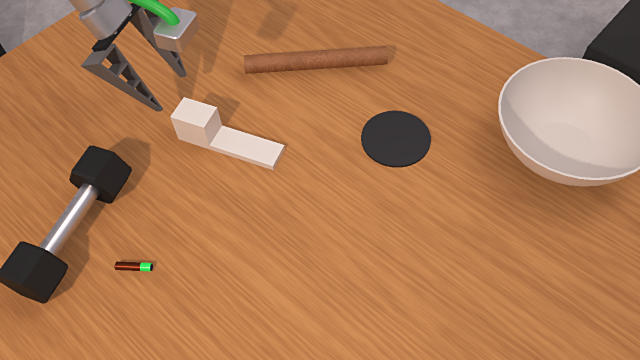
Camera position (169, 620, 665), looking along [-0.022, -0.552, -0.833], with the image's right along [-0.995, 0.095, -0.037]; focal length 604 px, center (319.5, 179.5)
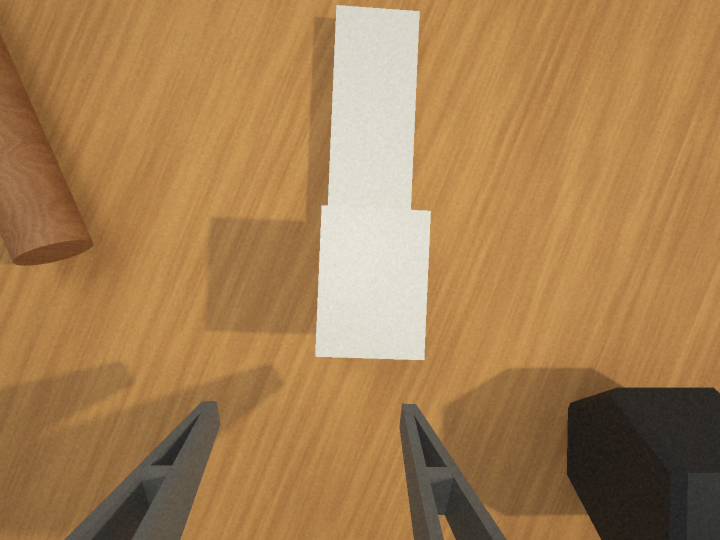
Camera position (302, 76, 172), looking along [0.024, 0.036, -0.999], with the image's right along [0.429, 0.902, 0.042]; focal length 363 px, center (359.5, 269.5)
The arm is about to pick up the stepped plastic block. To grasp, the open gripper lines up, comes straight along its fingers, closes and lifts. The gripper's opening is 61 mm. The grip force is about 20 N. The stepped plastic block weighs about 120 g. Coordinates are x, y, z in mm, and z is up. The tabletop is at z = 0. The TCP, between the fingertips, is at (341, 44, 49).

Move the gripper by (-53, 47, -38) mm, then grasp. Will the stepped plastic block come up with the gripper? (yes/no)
yes

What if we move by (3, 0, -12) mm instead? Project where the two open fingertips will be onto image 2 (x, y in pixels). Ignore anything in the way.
(233, 407) and (399, 409)

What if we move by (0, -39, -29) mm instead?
(155, 427) and (305, 428)

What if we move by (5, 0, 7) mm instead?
(217, 434) and (410, 436)
